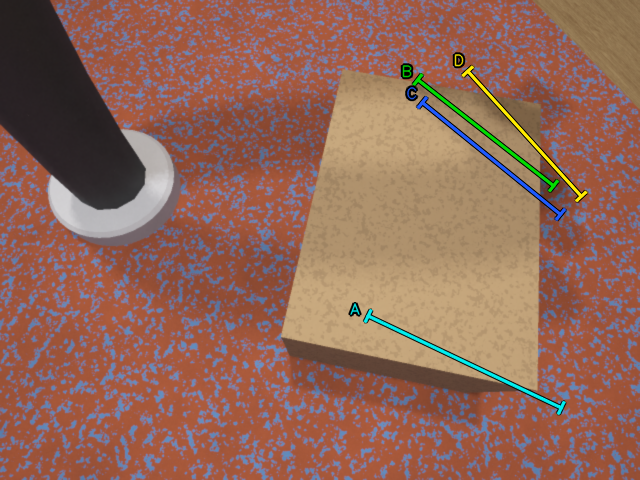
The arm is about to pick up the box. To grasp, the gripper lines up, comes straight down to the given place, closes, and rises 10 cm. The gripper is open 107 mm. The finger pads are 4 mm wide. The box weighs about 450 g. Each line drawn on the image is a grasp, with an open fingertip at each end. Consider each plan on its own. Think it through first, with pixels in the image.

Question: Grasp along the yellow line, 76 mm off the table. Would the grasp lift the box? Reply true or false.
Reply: Open fingertips: (467, 71) and (581, 196)
Way in: clear.
The fingers overlap it by 18 mm from their tips.
They meet a corner or a slope.
That's too steep for friction to hold.
Answer: false

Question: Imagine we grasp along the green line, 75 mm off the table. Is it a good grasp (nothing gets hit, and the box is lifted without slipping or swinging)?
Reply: Open fingertips: (417, 79) and (553, 185)
Way in: clear.
The fingers overlap it by 18 mm from their tips.
They meet a corner or a slope.
That's too steep for friction to hold.
Answer: No.
